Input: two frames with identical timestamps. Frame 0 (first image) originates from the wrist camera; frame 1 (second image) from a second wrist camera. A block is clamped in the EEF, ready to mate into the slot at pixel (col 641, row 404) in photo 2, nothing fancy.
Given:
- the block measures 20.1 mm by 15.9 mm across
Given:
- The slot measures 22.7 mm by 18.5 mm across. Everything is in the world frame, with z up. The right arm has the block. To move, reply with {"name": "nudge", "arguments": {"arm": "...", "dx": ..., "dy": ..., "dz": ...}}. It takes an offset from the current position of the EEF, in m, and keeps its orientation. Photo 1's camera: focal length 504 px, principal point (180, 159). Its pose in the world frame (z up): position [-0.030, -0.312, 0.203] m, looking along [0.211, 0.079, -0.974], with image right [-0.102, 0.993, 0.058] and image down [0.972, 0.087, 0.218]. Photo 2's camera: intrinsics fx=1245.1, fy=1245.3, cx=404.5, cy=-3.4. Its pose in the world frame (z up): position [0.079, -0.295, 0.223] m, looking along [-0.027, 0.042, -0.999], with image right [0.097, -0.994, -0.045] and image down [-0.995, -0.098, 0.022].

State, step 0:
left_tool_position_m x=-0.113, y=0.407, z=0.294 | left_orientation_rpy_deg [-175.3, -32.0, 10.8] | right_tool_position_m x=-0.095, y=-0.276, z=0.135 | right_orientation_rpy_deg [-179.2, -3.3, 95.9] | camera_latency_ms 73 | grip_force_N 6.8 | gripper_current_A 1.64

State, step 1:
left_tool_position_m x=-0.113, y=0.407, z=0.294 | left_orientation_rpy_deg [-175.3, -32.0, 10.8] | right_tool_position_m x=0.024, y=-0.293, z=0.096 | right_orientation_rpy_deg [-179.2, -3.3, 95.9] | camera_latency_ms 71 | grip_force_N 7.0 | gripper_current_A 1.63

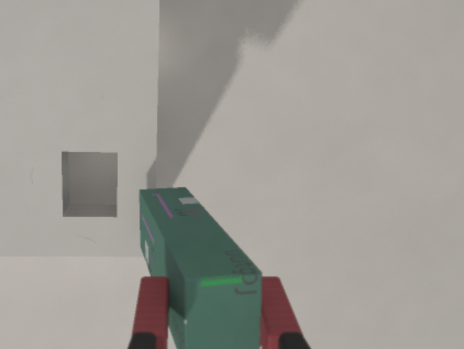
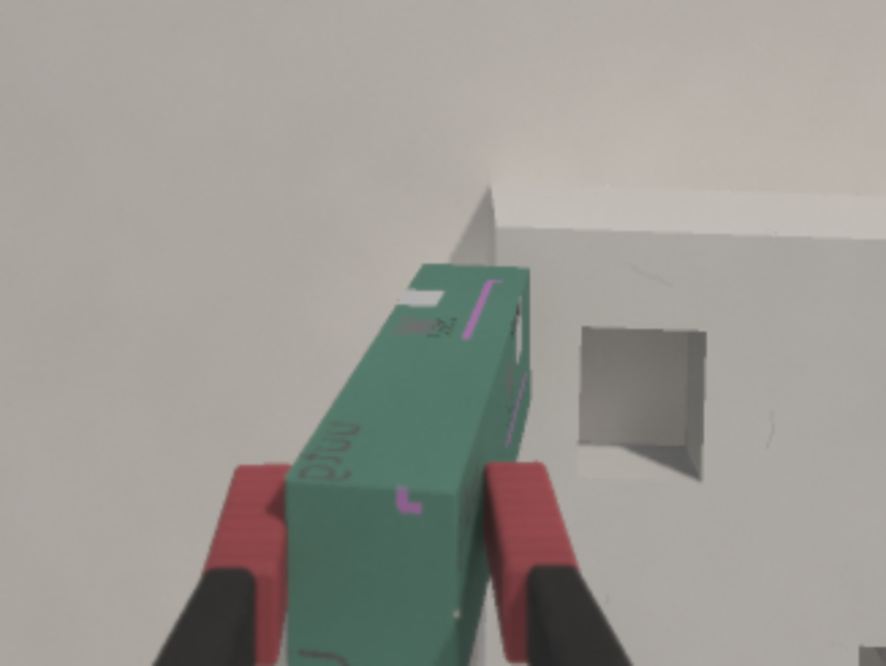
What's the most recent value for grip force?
7.0 N
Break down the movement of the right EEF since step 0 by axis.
x=0.119, y=-0.017, z=-0.039
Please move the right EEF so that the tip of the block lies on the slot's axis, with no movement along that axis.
{"name": "nudge", "arguments": {"arm": "right", "dx": -0.009, "dy": -0.025, "dz": 0.000}}
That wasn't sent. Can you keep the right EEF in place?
{"name": "nudge", "arguments": {"arm": "right", "dx": 0.000, "dy": 0.000, "dz": 0.000}}
